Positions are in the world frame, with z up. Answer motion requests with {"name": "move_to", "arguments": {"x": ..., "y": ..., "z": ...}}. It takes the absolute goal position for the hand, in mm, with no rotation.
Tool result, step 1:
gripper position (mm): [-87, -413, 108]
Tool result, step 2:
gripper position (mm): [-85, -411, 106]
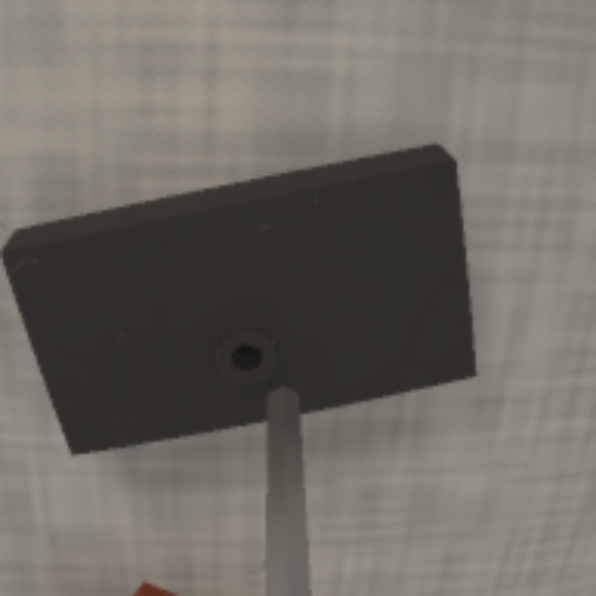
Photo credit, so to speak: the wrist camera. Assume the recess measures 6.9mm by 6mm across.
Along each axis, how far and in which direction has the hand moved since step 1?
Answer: [2, 2, -2]

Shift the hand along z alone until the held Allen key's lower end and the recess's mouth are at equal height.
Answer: {"name": "move_to", "arguments": {"x": -85, "y": -411, "z": 81}}
